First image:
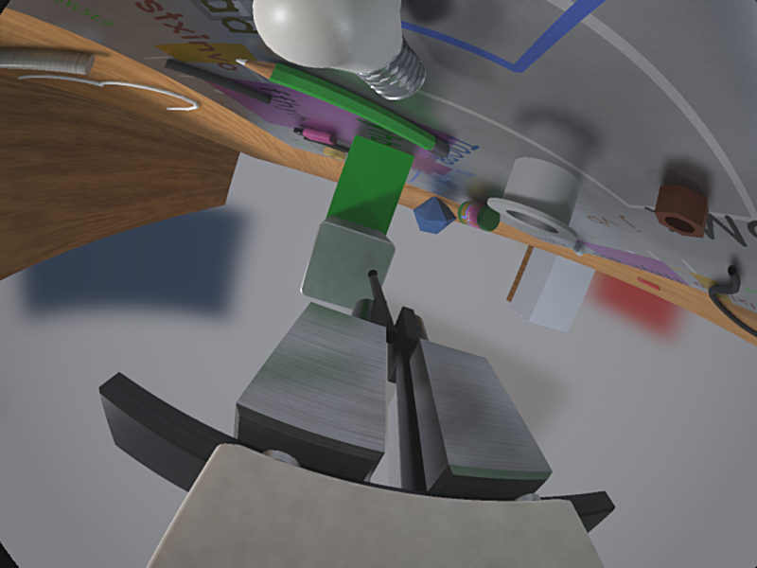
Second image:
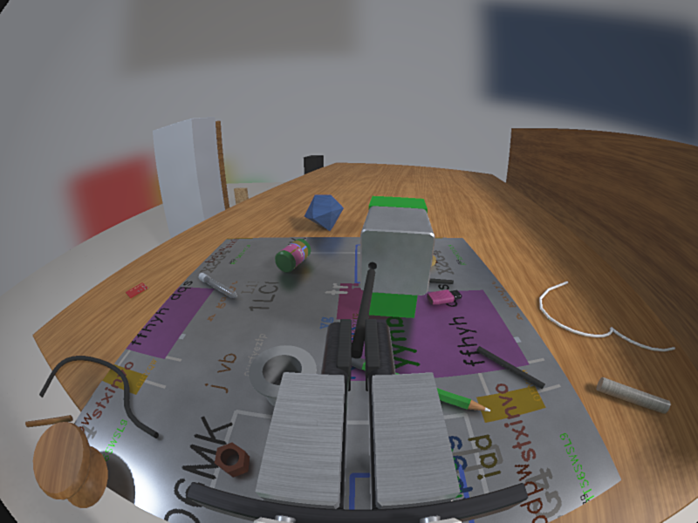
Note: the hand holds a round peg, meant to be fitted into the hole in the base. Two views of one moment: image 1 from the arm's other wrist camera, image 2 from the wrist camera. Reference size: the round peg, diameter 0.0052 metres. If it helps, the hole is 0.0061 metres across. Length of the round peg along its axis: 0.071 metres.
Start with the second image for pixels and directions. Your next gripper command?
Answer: It's lined up and straight, so push it straight in.
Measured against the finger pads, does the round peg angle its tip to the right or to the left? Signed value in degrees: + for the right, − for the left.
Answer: +8
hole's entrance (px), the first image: [372, 274]
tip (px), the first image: [373, 279]
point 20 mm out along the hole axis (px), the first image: [375, 284]
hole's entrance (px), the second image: [372, 266]
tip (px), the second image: [371, 272]
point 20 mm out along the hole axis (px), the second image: [369, 281]
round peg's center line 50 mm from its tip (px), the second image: [361, 323]
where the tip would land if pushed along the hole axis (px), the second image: [372, 265]
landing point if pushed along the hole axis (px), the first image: [372, 275]
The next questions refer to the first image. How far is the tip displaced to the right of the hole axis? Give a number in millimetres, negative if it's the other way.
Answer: -0.3
